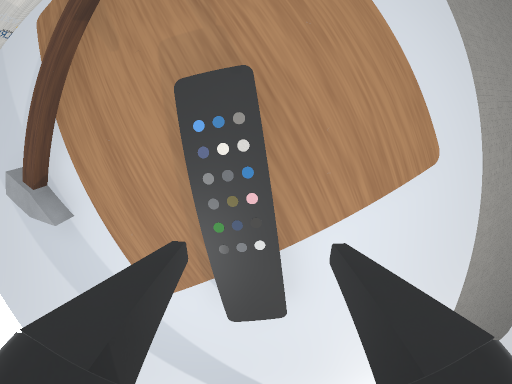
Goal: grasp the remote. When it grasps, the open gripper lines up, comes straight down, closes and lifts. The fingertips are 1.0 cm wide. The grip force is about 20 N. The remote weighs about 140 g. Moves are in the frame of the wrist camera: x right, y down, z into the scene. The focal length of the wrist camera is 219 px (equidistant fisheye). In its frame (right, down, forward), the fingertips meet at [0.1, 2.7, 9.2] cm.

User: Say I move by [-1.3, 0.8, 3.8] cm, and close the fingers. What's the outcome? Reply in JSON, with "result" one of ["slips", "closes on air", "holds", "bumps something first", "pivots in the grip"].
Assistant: {"result": "closes on air"}

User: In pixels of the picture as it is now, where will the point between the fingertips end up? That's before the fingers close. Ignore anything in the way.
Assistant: [236, 248]

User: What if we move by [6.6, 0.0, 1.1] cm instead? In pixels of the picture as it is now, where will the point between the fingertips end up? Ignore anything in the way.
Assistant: [381, 241]

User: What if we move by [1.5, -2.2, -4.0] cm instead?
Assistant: [321, 211]
